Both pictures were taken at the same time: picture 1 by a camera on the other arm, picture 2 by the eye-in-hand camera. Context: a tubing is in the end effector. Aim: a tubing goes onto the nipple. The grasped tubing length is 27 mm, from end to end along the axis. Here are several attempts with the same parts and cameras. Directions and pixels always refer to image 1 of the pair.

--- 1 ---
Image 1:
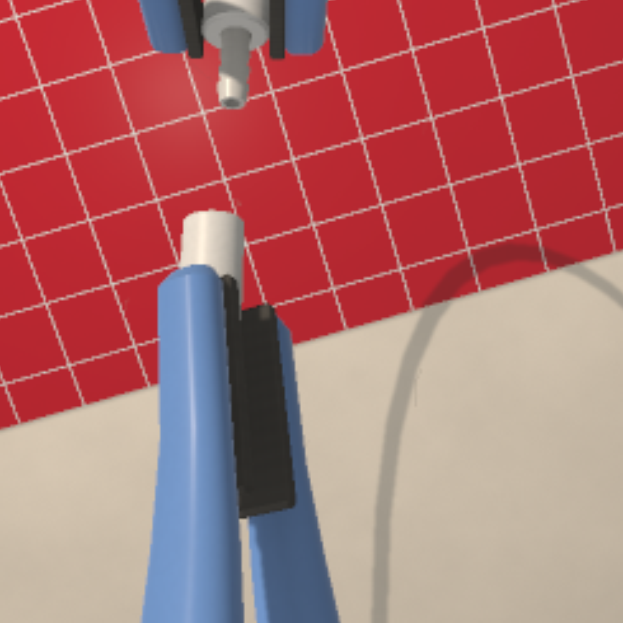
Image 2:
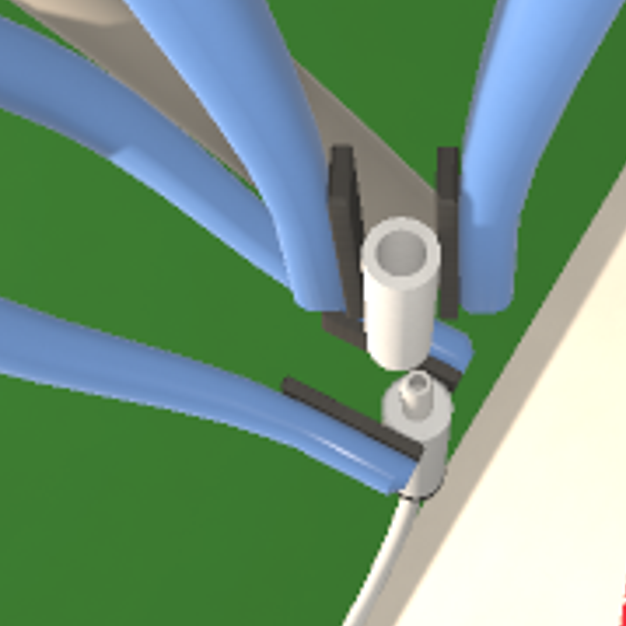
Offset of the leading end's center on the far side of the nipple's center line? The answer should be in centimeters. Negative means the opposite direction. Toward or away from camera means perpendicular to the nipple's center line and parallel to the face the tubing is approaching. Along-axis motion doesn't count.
-0.2
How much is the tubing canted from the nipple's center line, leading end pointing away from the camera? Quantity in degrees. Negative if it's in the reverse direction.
-1
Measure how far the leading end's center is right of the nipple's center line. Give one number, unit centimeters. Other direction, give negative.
-0.2

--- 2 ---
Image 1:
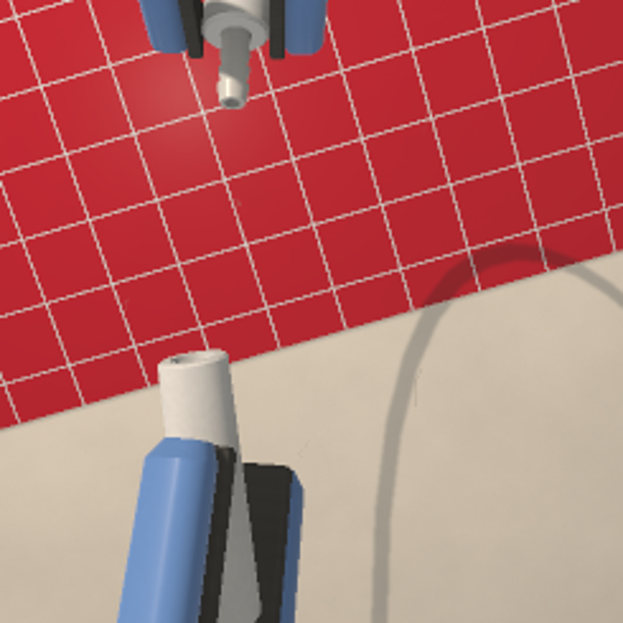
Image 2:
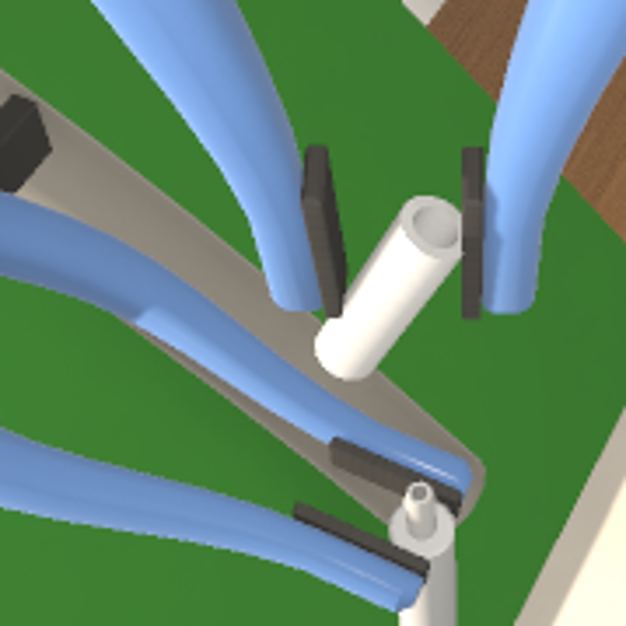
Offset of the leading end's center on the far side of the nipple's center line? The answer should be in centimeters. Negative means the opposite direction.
-0.7
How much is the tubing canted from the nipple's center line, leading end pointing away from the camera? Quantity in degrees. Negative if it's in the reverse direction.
-23
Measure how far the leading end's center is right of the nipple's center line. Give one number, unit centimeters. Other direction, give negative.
-0.3

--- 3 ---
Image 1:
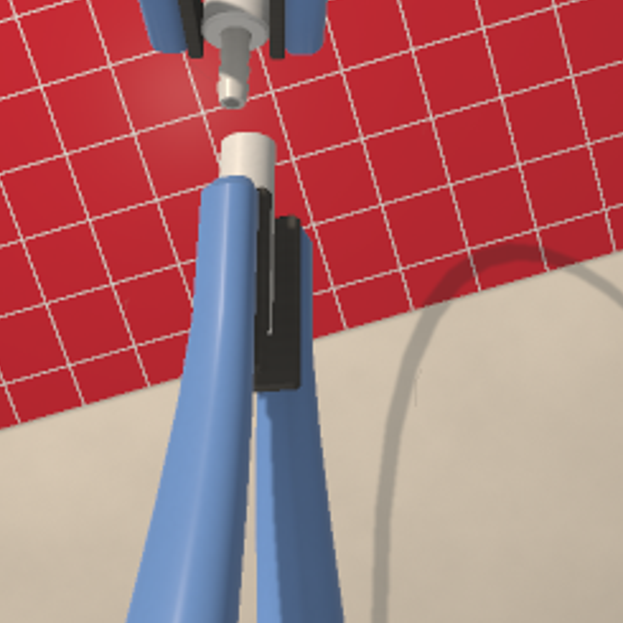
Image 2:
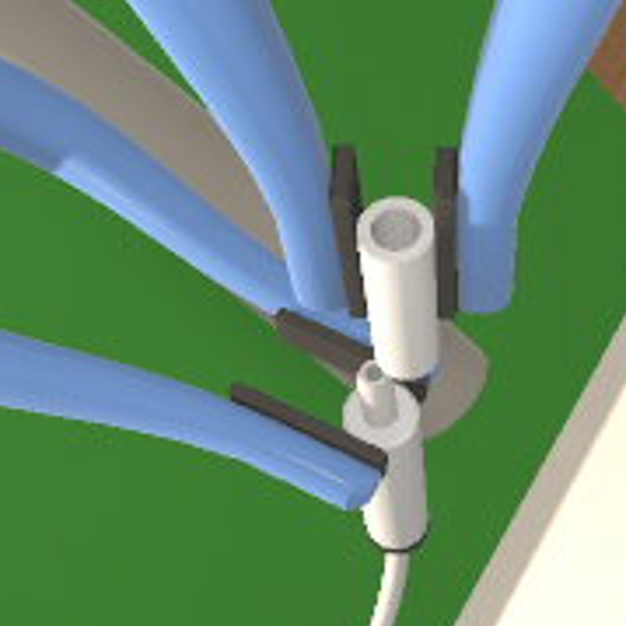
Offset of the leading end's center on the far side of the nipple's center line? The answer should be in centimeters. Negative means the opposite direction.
0.4
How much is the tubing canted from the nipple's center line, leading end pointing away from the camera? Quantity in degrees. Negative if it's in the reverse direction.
0
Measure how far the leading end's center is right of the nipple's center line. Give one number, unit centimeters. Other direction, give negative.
0.3

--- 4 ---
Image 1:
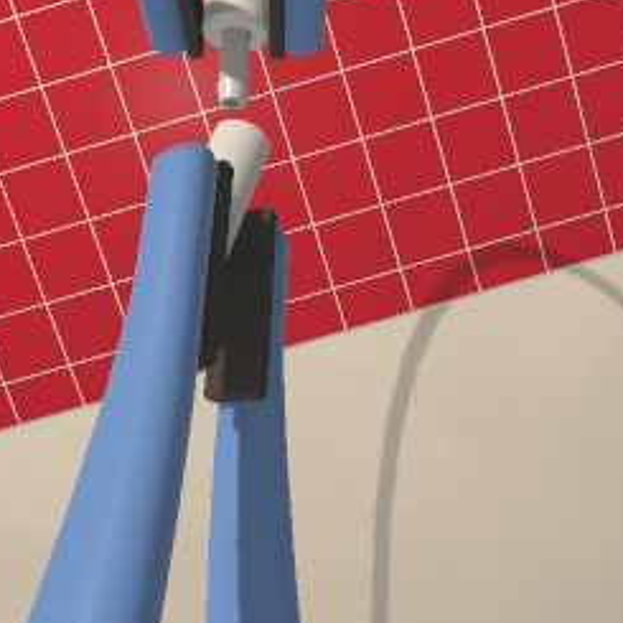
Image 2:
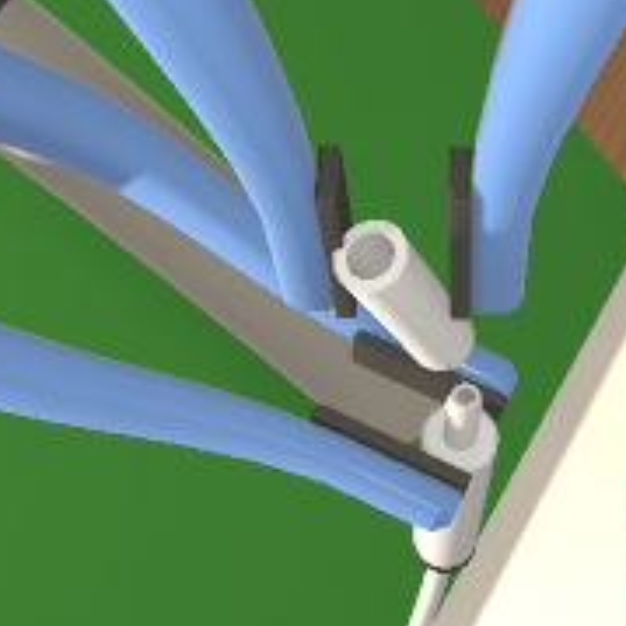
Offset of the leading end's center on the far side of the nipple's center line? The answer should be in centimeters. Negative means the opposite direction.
-0.5
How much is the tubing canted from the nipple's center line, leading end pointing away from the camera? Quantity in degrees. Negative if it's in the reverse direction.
13
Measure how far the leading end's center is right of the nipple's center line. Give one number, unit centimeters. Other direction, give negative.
0.2

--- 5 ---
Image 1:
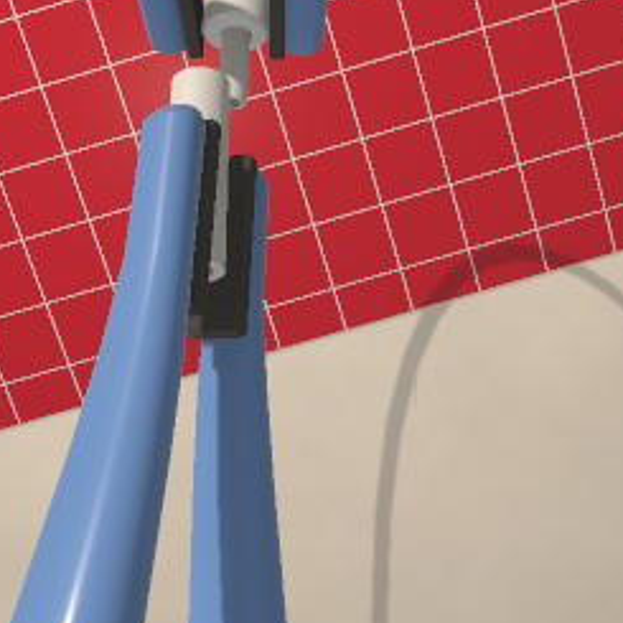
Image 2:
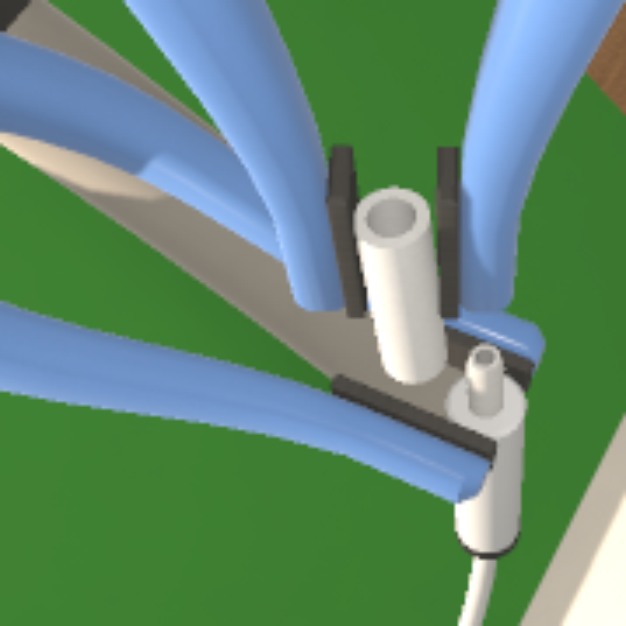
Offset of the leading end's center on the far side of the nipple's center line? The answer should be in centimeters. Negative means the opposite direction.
-0.7
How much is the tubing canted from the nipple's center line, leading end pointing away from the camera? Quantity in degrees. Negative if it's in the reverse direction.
3
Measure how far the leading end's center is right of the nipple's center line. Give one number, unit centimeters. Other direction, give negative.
-0.5
